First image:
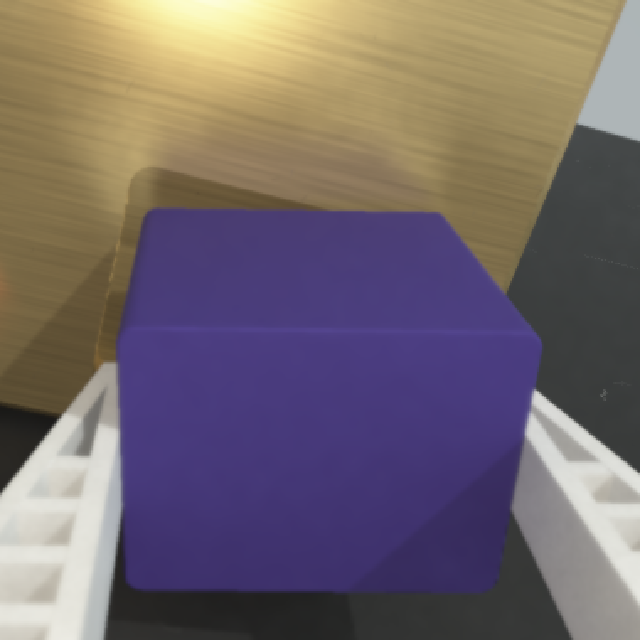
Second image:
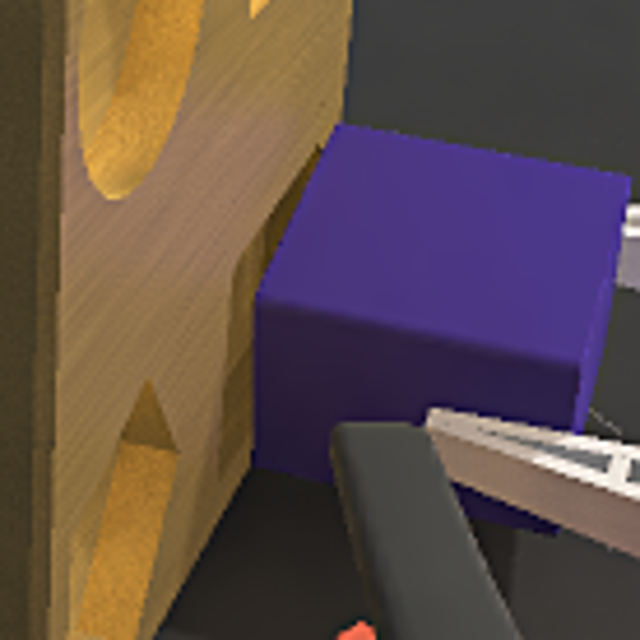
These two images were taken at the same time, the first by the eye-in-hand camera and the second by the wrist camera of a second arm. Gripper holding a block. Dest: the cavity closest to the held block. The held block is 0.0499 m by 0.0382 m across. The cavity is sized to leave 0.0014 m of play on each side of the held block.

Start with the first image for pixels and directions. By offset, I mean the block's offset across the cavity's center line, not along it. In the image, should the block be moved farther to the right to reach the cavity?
No
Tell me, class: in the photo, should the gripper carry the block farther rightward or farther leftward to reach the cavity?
It should carry it farther leftward.
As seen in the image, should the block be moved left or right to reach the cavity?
Left
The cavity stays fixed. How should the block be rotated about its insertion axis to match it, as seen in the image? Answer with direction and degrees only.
clockwise 13 degrees
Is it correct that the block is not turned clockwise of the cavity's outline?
Yes
